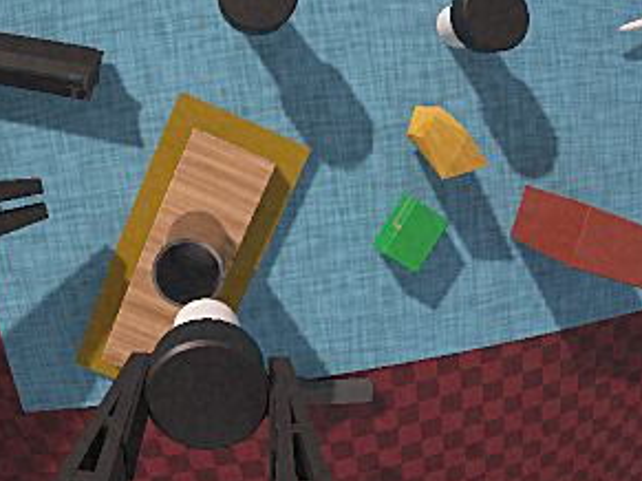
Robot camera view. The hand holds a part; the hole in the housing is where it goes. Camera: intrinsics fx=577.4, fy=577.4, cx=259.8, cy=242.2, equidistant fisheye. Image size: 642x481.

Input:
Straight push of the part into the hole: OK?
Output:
No. Swing the part's rear end 2.4 degrees left, pivoting on its tip. Shift the part 8.7 mm left and 8.4 mm closer to the camera. Then guide it straight in.
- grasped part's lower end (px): [206, 330]
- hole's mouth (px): [187, 274]
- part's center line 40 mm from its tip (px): [207, 395]
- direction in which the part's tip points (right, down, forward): [-0.09, -0.23, 0.97]
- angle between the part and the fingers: 10.1 degrees
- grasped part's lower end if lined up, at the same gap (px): [181, 298]
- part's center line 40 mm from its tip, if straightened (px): [199, 395]
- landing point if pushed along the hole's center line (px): [209, 302]
